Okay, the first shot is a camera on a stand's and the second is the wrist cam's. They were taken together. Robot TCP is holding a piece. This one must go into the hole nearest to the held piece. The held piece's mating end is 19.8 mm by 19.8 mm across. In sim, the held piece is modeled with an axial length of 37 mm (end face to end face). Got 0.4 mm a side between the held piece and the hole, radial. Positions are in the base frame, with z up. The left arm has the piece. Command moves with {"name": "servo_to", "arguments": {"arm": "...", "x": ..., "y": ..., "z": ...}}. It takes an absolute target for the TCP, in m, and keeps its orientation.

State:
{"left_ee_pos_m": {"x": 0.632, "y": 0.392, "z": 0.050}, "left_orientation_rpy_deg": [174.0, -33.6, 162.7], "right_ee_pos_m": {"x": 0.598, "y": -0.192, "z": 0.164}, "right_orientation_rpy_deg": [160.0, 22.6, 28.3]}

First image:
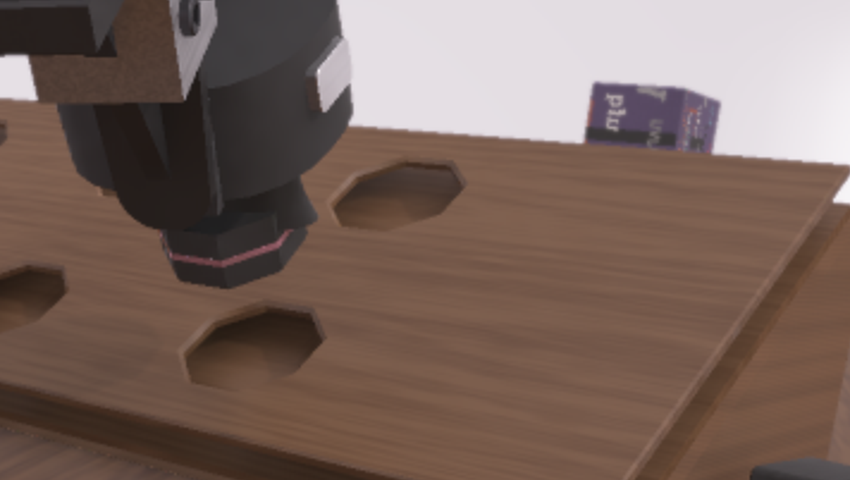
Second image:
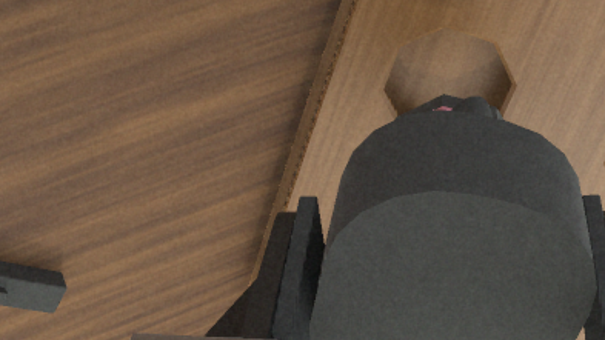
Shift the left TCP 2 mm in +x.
{"name": "servo_to", "arguments": {"arm": "left", "x": 0.634, "y": 0.392, "z": 0.050}}

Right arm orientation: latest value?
[160.0, 22.6, 28.3]
